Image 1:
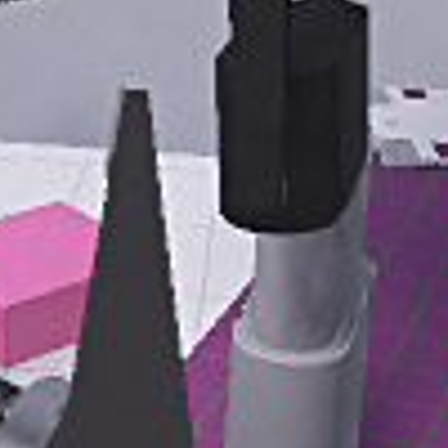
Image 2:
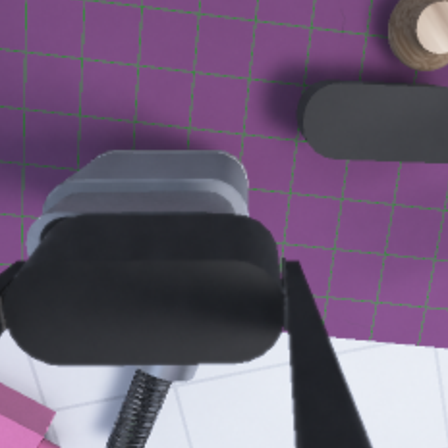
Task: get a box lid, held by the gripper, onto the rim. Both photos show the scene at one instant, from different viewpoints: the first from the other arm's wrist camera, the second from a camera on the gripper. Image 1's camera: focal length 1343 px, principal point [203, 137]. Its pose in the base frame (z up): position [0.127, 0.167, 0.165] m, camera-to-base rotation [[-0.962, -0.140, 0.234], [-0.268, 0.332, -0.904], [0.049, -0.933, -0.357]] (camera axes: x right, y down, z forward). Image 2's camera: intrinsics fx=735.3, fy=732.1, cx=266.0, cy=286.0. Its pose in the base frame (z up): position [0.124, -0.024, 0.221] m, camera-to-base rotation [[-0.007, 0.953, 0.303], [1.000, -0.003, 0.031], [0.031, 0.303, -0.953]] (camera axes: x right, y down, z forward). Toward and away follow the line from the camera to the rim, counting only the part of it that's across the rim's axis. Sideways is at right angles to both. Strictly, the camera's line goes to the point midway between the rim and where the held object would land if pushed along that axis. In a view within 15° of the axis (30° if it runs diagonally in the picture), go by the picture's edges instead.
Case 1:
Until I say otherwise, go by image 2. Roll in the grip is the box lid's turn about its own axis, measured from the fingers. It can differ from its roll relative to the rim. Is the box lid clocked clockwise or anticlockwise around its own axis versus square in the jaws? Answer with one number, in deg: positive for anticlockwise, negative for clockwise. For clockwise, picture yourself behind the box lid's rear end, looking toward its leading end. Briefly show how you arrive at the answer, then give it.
Across its leading end, its midline runs from [43, 261] to [277, 259]
Square in the fingers, that would run from [43, 261] to [277, 259]
So it's rolled about 0°
Final answer: 0

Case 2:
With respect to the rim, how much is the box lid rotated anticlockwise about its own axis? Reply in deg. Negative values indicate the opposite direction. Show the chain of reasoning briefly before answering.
Across its leading end, its midline runs from [43, 261] to [277, 259]
Matched to the rim, that would run from [43, 261] to [277, 259]
So it's rolled about 0°
Final answer: 0

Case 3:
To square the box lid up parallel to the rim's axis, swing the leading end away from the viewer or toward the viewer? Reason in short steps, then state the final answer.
If it were straight, the box lid would be seen about 17° from end-on
It's seen about 22° from end-on
Its rear end leans 22 - 17 = 5° away from the viewer, so its leading end points toward the viewer
Final answer: away

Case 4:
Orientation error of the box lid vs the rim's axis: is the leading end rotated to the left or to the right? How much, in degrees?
left, 2°

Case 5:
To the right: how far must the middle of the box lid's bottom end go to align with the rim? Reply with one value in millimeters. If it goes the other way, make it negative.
-6.4
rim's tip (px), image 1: [318, 180]
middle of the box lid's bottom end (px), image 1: [299, 179]
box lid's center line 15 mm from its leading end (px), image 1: [297, 95]
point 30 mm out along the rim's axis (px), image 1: [332, 13]
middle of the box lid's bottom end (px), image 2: [161, 260]
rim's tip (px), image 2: [131, 247]
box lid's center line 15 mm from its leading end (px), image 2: [152, 289]
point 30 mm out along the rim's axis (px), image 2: [105, 292]
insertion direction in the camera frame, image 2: [-0.03, -0.30, 0.95]
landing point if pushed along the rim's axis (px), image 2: [162, 257]
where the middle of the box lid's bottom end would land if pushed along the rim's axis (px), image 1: [298, 191]
